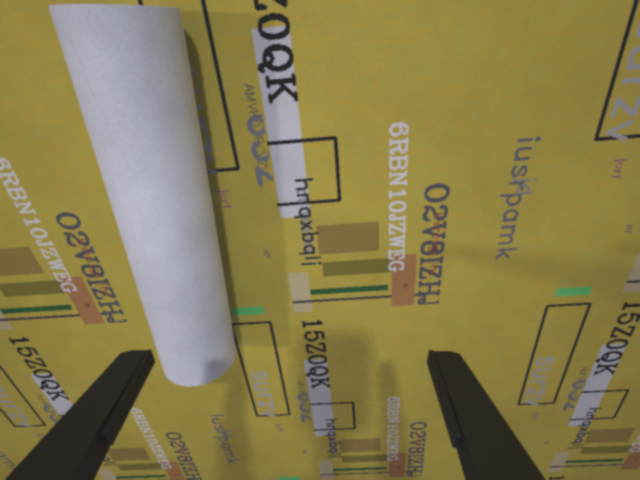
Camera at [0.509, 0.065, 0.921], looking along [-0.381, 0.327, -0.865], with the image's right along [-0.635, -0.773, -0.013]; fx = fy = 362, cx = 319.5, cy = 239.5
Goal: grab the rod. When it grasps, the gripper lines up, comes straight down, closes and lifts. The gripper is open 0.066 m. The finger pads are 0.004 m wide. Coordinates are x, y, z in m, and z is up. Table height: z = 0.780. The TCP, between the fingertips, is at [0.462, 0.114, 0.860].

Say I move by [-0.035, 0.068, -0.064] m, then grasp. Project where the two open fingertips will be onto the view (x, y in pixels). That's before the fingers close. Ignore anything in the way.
[178, 353] and [312, 354]

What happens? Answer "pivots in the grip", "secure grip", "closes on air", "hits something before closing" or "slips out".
hits something before closing
